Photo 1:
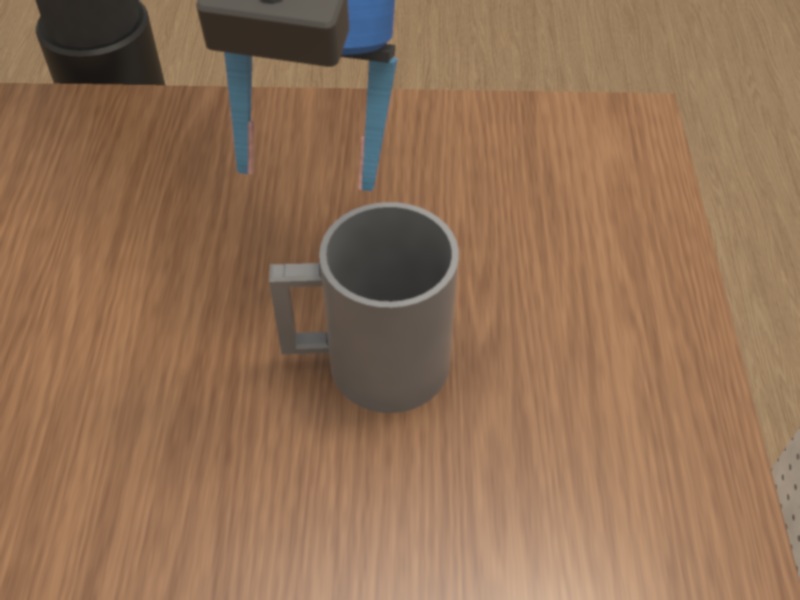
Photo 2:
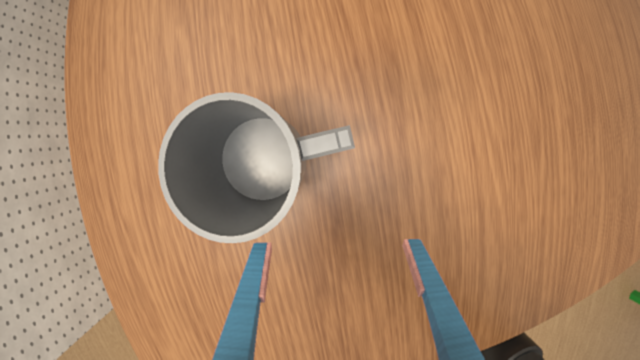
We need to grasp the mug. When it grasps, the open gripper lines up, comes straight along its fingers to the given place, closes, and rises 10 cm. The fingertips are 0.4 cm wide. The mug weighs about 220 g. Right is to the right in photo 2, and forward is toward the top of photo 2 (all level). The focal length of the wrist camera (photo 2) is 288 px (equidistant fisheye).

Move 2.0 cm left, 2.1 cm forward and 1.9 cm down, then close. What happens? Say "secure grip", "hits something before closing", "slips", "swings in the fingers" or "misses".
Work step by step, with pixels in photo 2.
Open fingertips: (237, 191) and (355, 190)
Their height above the table: 9.1 cm
Way in: clear.
The fingers overlap it by 1.2 cm from their tips.
Width at the pads: 0.6 cm
Once gripped, the pads press on it head-on.
Weight: about 220 g
Center of mass: (259, 159)
The pads can hold that.
Answer: secure grip

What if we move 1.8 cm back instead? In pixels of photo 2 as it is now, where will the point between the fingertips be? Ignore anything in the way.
(337, 281)

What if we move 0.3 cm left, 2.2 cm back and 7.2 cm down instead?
(326, 240)

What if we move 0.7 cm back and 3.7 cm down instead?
(333, 235)

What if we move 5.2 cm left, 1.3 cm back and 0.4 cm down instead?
(229, 264)

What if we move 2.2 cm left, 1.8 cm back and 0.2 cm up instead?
(291, 283)

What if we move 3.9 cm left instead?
(252, 243)

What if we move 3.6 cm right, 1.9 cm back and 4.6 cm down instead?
(388, 247)

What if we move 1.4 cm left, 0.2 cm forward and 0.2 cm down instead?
(306, 239)
